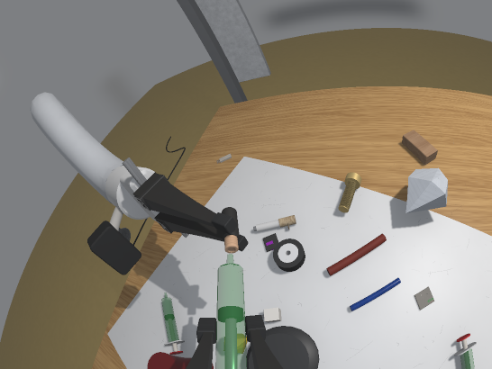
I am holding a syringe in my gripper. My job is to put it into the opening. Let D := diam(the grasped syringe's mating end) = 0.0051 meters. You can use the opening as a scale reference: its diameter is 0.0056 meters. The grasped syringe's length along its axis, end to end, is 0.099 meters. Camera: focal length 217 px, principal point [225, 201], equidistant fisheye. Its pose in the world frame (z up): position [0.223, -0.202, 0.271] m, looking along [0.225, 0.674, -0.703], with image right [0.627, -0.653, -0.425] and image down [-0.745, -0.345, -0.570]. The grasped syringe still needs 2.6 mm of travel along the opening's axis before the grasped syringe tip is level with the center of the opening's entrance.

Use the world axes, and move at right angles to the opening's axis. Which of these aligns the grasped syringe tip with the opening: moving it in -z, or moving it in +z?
+z
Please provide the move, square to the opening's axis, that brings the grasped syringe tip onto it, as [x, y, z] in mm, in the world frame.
[1.9, -1.2, 2.1]
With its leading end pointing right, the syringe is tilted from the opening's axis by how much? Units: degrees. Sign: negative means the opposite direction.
2
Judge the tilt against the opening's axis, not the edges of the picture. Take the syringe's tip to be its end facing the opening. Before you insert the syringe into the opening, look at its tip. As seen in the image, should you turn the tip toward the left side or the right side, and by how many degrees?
The left side, 2 degrees
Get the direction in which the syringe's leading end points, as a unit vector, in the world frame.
[0.66, 0.73, -0.15]
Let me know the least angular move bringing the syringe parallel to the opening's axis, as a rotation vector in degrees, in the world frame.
[0, 0, 2]
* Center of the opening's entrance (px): [231, 249]
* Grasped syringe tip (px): [230, 255]
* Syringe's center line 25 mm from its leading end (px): [230, 288]
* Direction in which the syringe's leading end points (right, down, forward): [0.00, -0.66, 0.75]
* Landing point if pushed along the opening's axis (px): [229, 252]
